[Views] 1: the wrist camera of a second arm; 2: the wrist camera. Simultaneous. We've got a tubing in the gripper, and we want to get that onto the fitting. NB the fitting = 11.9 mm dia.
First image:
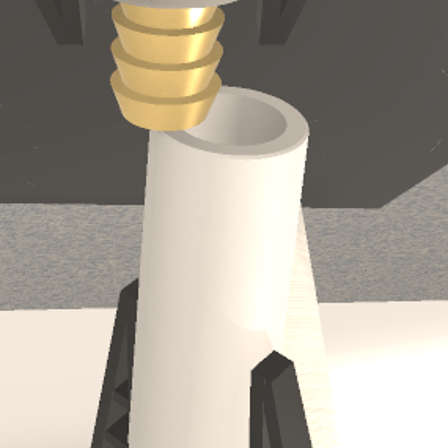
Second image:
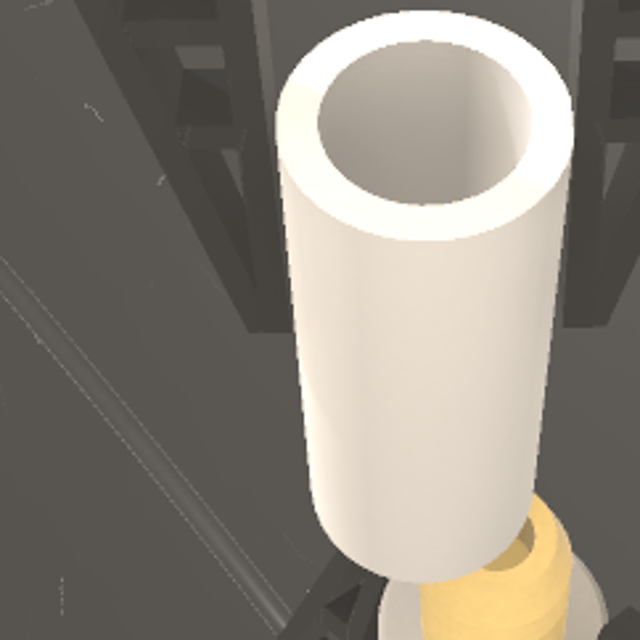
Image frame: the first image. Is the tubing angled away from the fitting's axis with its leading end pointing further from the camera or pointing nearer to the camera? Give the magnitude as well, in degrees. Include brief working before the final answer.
Leading end at x=230, y=118
30 mm back along its center line: x=207, y=350
If it were straight, that would be at x=216, y=349
The difference has a component of 1.2 px nearer to the camera
At about 5.7 px/mm, that's 1.2 / 5.7 = 0.2 mm
Its back end leans asin(0.2 / 30) = 0° that way
So: 0°
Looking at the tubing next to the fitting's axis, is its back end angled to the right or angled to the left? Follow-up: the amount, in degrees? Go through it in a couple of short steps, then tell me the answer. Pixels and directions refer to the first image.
Leading end at x=230, y=118
30 mm back along its center line: x=207, y=350
If it were straight, that would be at x=216, y=349
The difference has a component of 9.0 px to the left
At about 8.53 px/mm, that's 9.0 / 8.53 = 1.1 mm
Its back end leans asin(1.1 / 30) = 2° that way, so its leading end points to the right
So: Left, 2°
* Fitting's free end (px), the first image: x=164, y=111
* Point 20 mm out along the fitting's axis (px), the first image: x=159, y=269
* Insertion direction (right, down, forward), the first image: [0.04, -0.95, -0.32]
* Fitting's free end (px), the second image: x=495, y=535
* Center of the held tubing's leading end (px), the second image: x=422, y=480
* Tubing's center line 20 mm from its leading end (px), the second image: x=423, y=340
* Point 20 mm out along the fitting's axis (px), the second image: x=499, y=391
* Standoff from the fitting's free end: 0.4 mm
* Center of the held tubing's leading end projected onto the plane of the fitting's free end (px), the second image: x=422, y=483
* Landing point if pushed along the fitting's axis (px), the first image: x=230, y=114
